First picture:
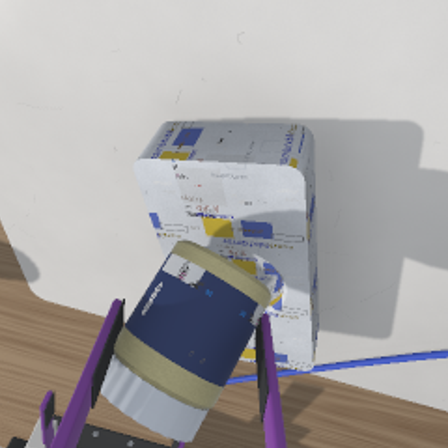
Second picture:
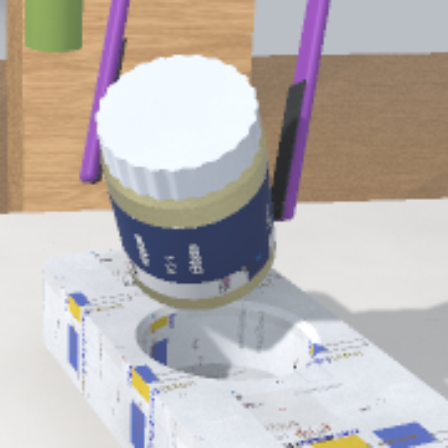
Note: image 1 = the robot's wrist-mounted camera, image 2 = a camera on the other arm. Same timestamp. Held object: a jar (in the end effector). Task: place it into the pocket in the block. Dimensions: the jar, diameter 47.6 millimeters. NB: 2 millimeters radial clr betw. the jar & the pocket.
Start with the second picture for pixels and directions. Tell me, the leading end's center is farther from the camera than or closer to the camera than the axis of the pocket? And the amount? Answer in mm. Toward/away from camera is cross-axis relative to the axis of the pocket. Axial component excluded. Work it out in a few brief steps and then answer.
The second picture: leading end at (201, 253), pocket at (228, 336)
The first picture: leading end at (225, 266), pocket at (233, 282)
Let g be the gap along the axis, d the offset away from the second picture's camera, and s the offset to the right in the second picture
s ≈ -9.6 mm
In the second picture it looks 25.9 mm out along the axis: 0.9 g + 0.43 d + 0.01 s = 25.9
In the first picture it looks -5.7 mm out along the axis: 0.82 g - 0.56 d + 0.08 s = -5.7
Solving: g = 14.5 mm, d = 30.1 mm
So: farther, 30.1 mm
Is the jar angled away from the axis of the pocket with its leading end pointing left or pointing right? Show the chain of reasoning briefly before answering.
Leading end at (201, 253)
50 mm back along its center line: (182, 144)
If it were straight, that would be at (209, 99)
The difference has a component of 22.9 px left
At about 3.4 px/mm, that's 22.9 / 3.4 = 6.7 mm
Its tail end leans asin(6.7 / 50) = 8° that way, so its leading end points right
So: right
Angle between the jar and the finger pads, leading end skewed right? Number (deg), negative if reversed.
25
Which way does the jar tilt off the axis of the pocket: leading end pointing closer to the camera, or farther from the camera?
farther
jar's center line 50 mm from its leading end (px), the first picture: (163, 374)
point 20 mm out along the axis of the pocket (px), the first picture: (222, 316)
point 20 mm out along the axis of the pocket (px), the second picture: (231, 274)
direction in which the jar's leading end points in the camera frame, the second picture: [0.11, 0.62, 0.78]
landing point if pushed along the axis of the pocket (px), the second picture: (199, 294)
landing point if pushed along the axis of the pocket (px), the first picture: (234, 241)
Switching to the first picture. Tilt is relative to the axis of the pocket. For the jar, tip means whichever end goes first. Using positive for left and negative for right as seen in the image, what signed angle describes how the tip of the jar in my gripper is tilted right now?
-11°
